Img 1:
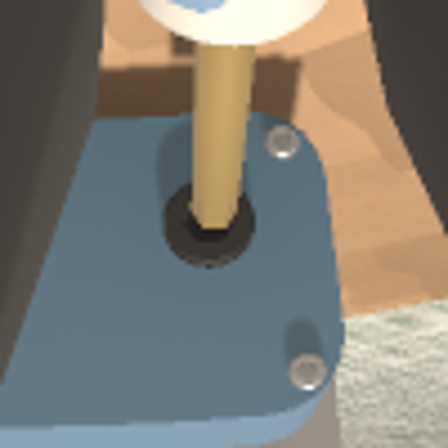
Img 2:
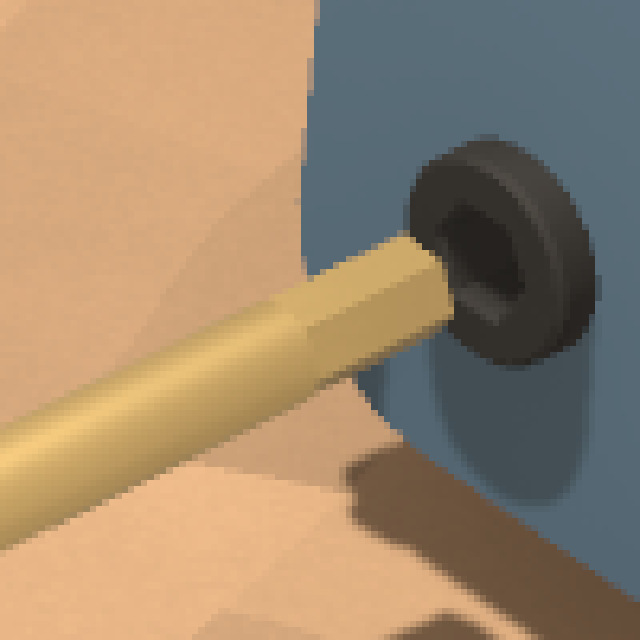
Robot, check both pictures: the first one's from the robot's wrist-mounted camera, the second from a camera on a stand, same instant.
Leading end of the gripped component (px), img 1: [214, 211]
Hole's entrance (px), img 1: [208, 219]
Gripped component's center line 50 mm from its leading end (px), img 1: [225, 44]
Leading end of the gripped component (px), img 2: [422, 282]
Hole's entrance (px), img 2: [480, 263]
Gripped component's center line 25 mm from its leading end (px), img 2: [63, 459]
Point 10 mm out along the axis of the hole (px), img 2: [343, 328]
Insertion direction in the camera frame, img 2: [0.81, -0.38, 0.45]
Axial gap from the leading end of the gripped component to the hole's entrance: 3.5 mm
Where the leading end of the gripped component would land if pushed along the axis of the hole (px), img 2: [470, 259]
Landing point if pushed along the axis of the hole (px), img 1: [214, 218]

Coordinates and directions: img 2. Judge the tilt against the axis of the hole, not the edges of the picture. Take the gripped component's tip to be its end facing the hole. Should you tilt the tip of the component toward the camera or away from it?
away

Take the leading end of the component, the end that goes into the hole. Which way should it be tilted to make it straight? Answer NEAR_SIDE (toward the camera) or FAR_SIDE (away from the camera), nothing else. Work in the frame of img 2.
FAR_SIDE

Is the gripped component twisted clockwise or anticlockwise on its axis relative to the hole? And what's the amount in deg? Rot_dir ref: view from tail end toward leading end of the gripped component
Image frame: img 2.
Clockwise, 3°

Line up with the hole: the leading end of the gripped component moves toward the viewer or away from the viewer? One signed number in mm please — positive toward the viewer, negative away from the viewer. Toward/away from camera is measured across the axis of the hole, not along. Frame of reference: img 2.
+0.6
